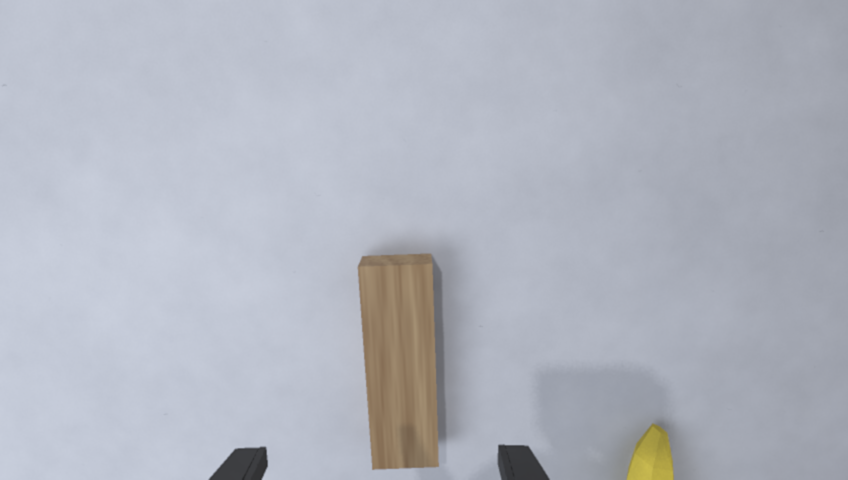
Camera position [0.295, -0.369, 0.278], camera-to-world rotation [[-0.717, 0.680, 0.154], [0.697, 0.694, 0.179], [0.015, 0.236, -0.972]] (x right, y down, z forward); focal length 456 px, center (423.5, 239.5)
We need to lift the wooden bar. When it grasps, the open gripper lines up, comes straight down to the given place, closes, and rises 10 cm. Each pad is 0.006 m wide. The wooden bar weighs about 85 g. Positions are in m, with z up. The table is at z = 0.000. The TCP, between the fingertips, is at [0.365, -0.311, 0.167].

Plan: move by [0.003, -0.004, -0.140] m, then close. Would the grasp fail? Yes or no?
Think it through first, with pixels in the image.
Open fingertips: [336, 286] and [447, 285]
Their height above the table: 0.026 m
Way in: clear.
Between the pads: nothing. They close 0.003 m short of it.
Answer: Yes
